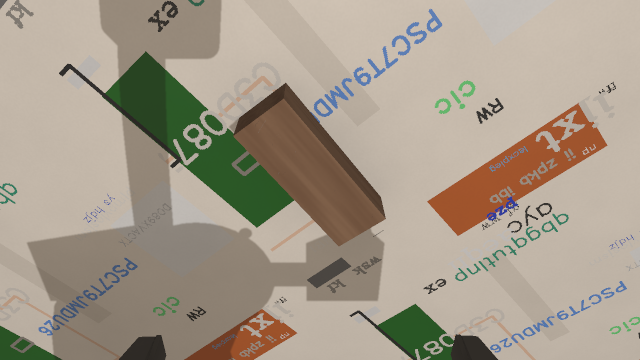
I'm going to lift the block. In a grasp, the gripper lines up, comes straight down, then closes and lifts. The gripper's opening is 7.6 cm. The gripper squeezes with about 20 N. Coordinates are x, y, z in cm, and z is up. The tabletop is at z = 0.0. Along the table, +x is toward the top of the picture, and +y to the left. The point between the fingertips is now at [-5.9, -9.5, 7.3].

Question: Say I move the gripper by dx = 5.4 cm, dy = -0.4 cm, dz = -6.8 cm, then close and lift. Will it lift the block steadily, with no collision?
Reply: No.
